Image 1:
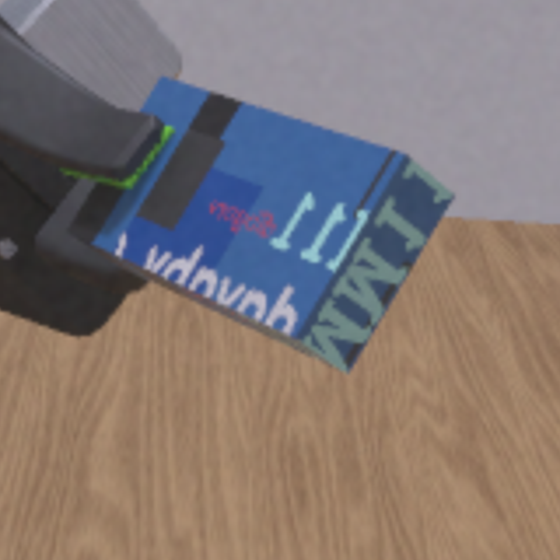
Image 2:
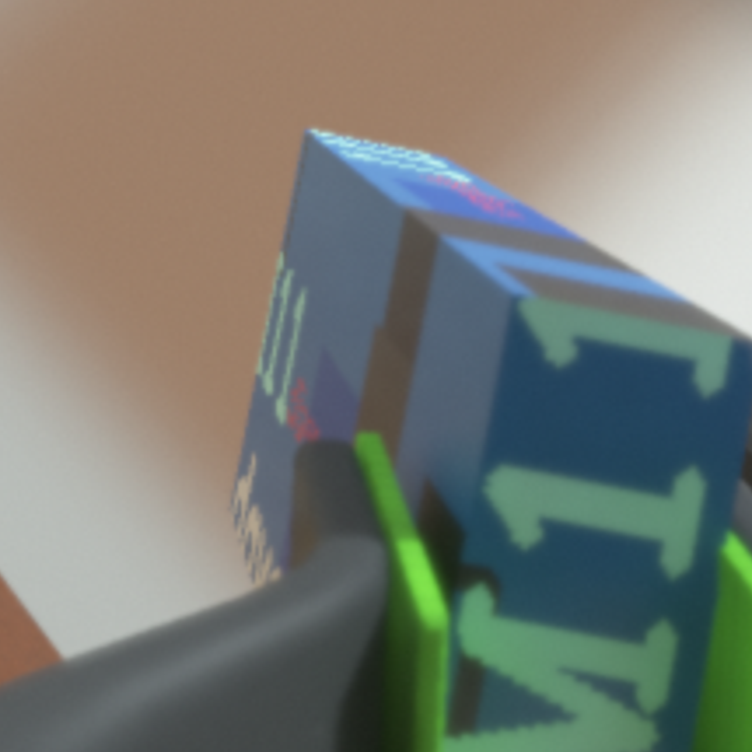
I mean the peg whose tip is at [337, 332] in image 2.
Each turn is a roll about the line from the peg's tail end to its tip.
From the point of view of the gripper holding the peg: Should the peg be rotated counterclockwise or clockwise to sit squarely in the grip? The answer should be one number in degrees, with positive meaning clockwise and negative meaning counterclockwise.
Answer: -9
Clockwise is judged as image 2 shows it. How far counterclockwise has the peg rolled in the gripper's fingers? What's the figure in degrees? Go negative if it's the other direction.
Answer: -9
